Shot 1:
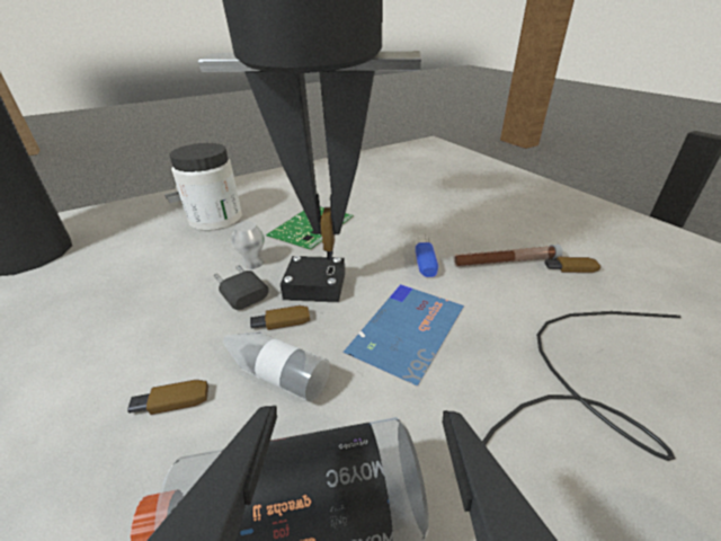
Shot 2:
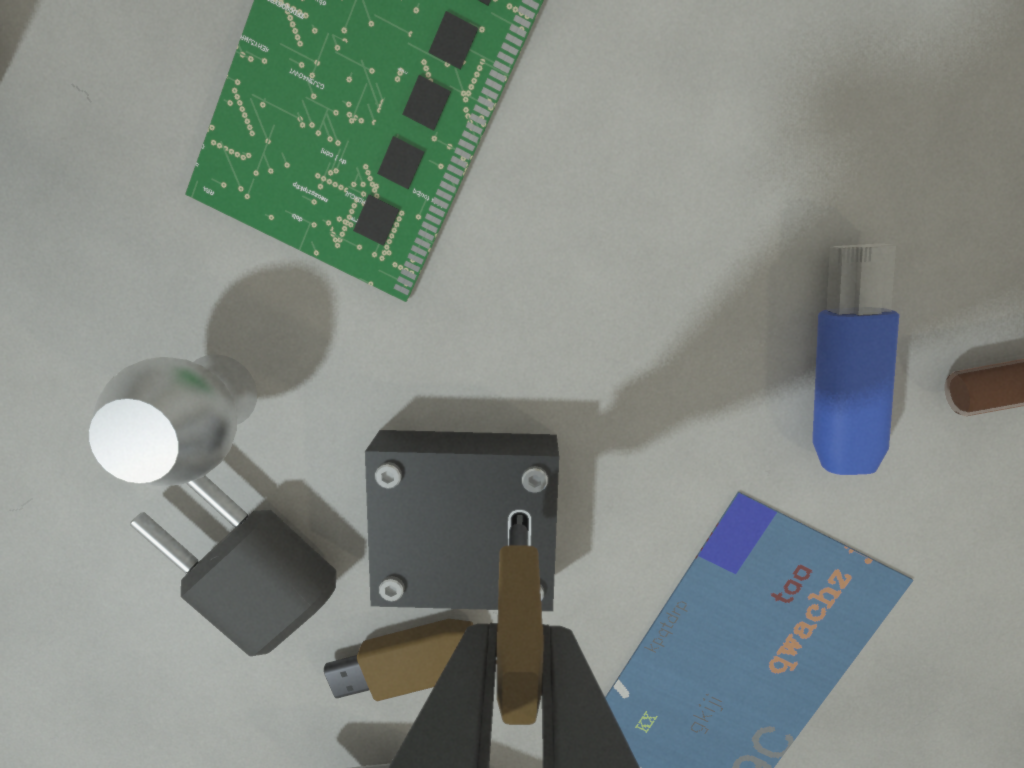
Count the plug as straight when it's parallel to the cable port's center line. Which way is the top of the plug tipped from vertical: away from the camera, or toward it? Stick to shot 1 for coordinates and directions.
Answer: toward
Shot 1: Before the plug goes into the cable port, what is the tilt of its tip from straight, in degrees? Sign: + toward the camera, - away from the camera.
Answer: -7.5°
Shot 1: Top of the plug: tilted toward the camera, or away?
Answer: Toward
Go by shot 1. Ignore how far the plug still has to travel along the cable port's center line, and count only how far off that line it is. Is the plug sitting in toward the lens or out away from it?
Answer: out
